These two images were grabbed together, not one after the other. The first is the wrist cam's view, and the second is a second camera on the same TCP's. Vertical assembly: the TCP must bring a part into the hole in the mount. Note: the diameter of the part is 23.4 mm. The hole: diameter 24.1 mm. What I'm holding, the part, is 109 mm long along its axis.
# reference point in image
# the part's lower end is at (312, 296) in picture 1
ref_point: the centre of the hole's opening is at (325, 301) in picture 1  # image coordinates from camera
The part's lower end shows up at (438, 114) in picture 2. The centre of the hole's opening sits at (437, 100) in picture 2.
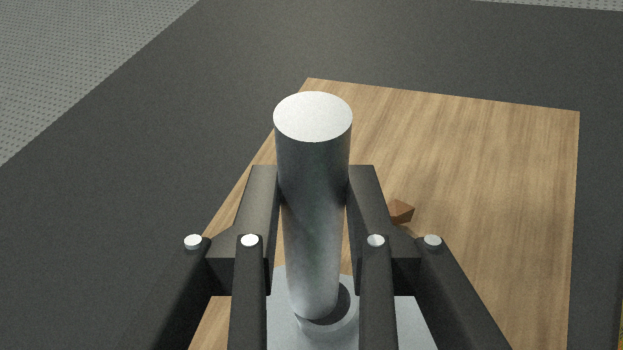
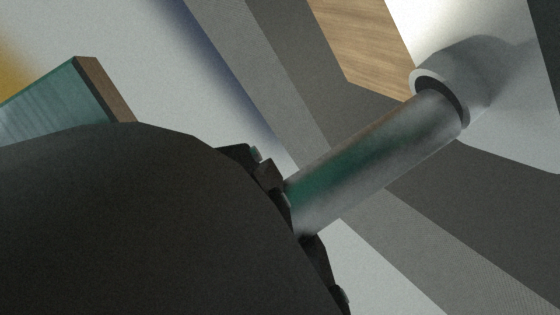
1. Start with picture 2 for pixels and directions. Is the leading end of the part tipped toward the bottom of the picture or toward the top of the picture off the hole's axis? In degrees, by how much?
7° down
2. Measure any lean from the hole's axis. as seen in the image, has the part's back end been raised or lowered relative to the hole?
it's been raised.
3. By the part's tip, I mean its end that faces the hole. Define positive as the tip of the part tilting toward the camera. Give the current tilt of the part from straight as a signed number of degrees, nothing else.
-3
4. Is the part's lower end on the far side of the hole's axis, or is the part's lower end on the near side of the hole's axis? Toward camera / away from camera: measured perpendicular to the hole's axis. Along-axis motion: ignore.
Far side
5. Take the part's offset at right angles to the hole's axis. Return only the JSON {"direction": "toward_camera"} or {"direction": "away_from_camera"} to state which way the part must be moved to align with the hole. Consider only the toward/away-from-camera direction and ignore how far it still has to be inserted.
{"direction": "toward_camera"}
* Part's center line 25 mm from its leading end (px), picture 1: (312, 267)
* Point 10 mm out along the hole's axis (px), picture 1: (322, 290)
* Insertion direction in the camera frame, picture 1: [0.14, 0.68, 0.72]
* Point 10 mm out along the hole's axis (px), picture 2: (419, 116)
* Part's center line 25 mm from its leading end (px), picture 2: (389, 146)
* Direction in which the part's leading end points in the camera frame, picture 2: [0.83, -0.53, 0.15]
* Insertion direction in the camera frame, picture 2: [0.76, -0.64, 0.11]
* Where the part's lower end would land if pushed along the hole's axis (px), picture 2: (442, 111)
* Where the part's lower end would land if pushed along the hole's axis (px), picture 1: (313, 297)
